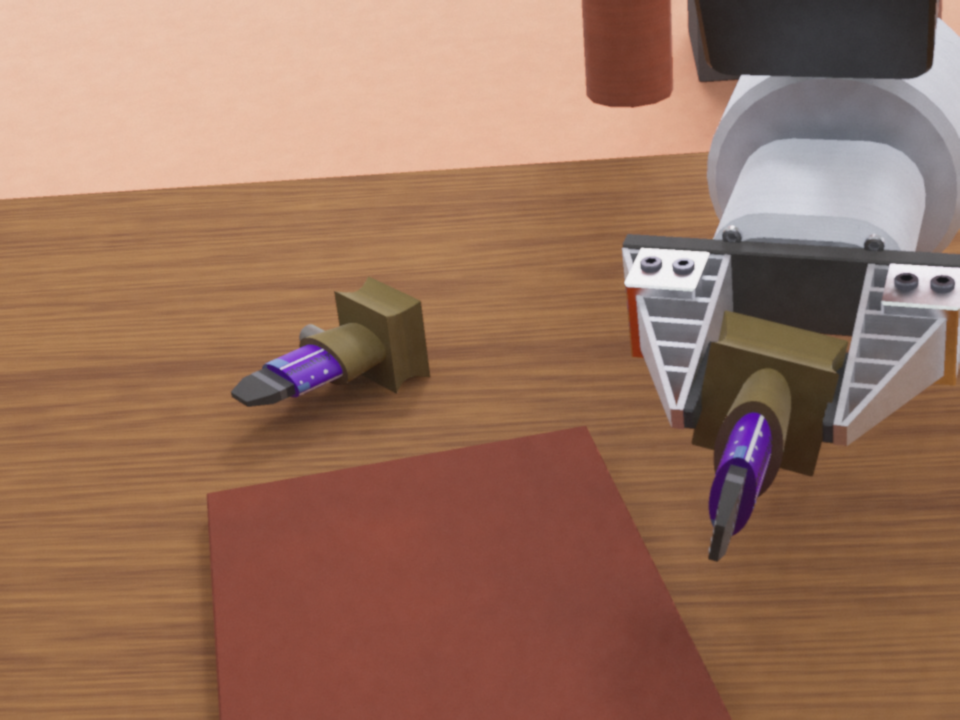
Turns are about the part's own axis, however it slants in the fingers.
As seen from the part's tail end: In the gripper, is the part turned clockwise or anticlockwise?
Anticlockwise
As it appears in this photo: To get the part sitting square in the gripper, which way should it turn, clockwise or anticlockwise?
Anticlockwise
